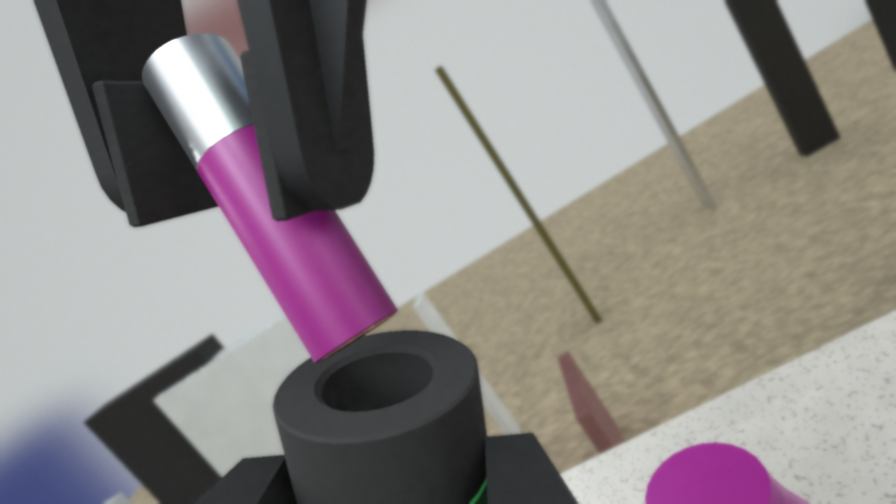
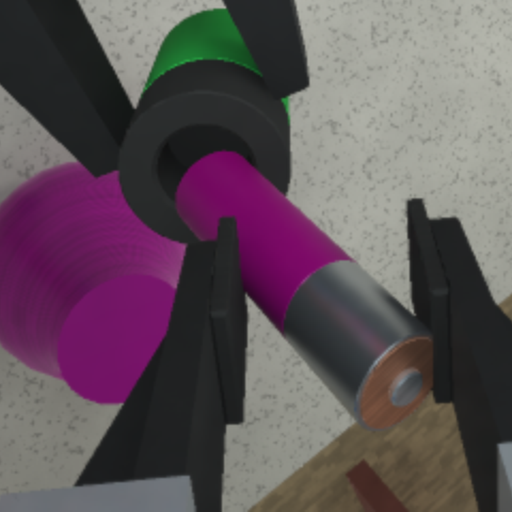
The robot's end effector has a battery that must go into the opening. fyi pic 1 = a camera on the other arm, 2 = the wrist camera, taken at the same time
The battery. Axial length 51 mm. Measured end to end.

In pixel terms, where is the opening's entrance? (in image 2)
(204, 172)
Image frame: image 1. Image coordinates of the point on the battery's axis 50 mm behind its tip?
(188, 64)
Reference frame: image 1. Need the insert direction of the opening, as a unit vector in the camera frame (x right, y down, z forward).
[0.13, 0.95, 0.28]
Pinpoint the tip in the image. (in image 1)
(358, 338)
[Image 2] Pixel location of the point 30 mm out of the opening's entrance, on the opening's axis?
(187, 272)
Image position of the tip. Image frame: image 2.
(213, 188)
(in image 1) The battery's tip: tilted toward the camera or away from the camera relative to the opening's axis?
toward
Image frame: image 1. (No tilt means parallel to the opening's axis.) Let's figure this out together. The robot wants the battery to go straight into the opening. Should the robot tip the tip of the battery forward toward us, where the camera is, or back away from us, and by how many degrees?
Back away from us, 25.8 degrees.
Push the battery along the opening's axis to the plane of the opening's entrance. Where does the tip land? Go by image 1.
(365, 373)
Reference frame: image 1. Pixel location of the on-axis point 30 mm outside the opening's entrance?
(337, 176)
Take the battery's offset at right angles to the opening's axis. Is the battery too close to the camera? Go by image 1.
No.
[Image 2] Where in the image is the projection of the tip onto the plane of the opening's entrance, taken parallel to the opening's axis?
(215, 171)
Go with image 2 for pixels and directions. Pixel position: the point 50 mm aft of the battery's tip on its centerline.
(402, 383)
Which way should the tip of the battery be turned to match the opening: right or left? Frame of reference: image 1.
Left
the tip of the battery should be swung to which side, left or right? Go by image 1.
left
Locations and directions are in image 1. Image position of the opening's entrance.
(376, 374)
